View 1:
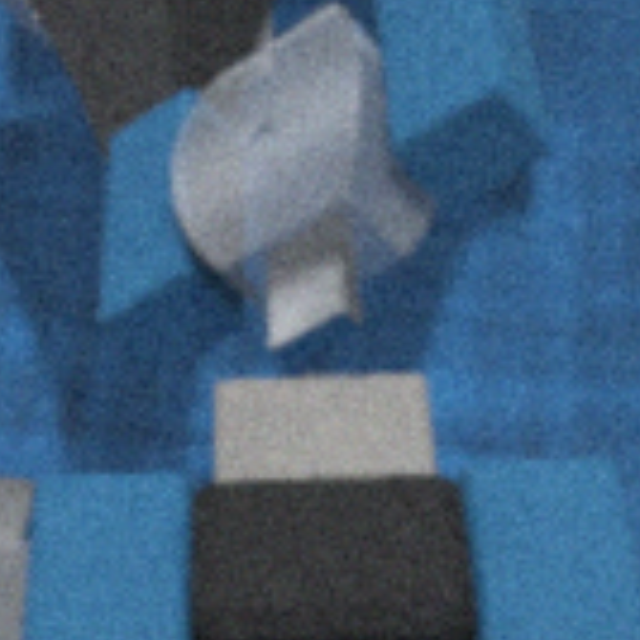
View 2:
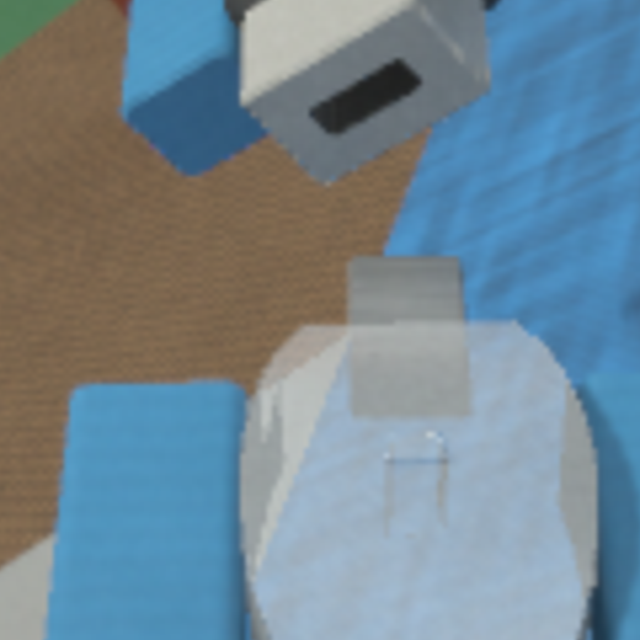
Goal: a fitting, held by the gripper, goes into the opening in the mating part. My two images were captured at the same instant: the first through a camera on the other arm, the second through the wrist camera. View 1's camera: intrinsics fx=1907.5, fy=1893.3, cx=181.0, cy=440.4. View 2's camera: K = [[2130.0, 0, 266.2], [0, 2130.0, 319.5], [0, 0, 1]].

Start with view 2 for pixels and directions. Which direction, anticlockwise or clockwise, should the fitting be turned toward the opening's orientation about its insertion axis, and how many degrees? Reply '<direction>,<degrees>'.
anticlockwise,35
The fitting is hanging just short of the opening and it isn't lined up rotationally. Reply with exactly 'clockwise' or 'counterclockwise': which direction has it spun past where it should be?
clockwise
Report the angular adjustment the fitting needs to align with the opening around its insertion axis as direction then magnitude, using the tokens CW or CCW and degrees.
CCW 35
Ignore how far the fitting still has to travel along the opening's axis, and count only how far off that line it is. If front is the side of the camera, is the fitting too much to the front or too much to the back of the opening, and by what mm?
Too much to the back, 3.5 mm.
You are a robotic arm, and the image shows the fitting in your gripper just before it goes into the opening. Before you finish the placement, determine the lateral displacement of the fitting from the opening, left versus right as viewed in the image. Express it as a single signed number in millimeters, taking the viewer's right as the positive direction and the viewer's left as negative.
+2.2 mm
